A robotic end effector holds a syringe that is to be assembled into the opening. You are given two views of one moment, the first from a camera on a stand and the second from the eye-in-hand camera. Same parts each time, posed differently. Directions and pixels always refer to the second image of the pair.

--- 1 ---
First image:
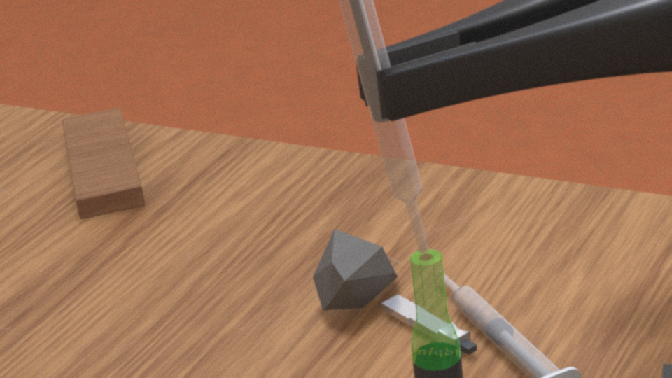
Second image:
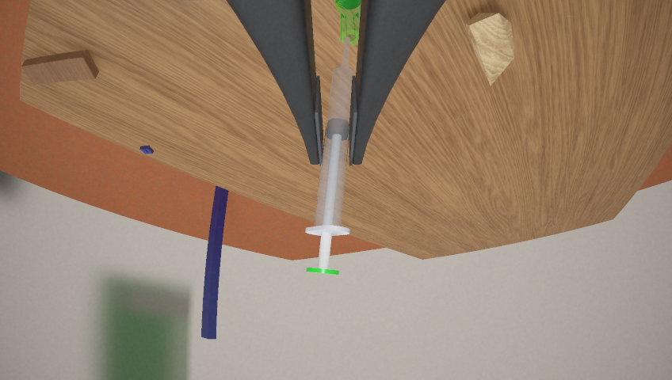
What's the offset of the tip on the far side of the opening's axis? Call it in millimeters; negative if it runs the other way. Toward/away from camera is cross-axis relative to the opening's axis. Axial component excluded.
-0.4

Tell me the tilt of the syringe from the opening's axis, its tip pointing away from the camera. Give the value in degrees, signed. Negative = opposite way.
-6
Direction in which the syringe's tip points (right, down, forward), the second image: [0.10, -0.95, 0.28]

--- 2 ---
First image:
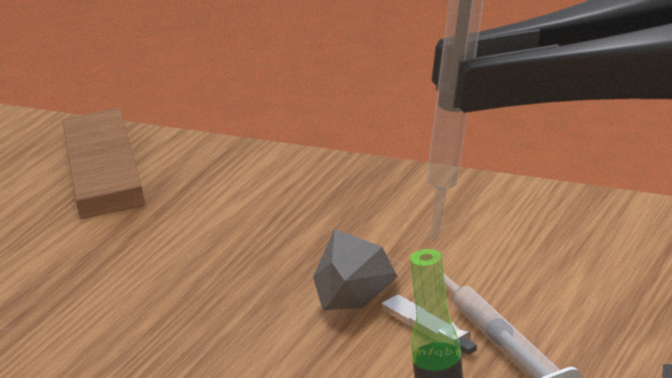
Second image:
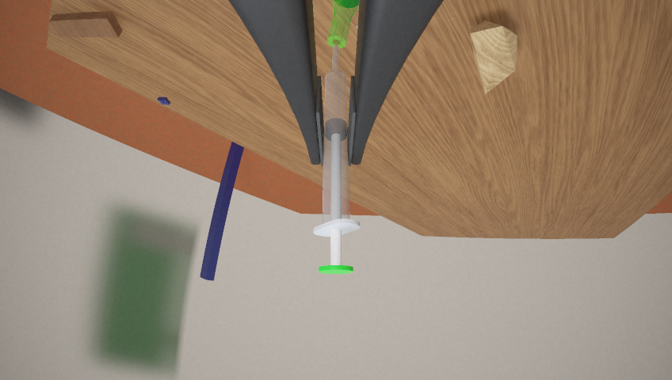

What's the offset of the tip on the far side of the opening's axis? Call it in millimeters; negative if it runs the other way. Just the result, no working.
-3.5

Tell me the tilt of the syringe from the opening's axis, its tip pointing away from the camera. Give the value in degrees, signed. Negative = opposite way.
9
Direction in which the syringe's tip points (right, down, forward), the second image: [0.00, -0.92, 0.39]
